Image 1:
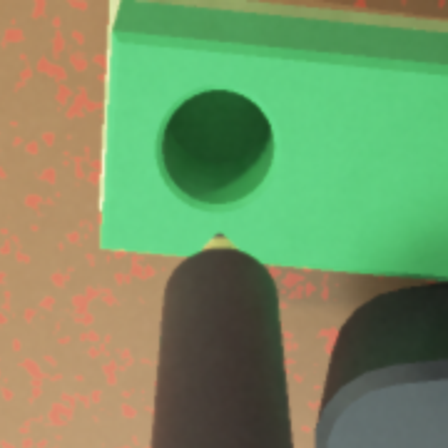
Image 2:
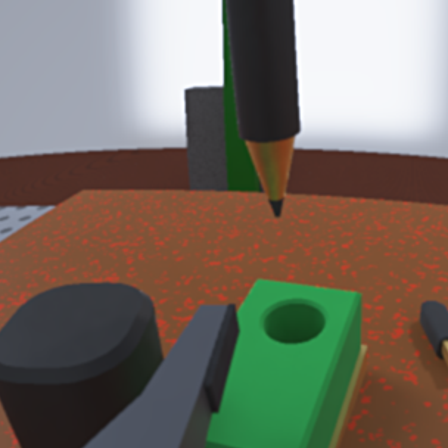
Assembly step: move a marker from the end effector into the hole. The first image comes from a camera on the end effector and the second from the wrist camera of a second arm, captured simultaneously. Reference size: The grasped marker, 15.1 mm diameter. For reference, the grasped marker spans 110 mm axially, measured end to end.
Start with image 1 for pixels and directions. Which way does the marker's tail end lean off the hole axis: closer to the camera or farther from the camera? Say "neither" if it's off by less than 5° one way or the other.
neither
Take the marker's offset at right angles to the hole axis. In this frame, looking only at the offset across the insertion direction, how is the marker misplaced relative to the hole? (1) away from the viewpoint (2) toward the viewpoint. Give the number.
1
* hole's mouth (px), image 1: (218, 150)
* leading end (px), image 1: (220, 237)
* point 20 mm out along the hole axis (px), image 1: (218, 190)
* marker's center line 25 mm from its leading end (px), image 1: (220, 307)
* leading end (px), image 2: (277, 216)
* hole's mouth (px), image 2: (294, 320)
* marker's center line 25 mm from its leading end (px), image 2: (269, 126)
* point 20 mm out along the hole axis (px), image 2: (288, 265)
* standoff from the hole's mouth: 35.6 mm
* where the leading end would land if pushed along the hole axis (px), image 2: (288, 320)
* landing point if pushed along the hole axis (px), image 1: (219, 160)
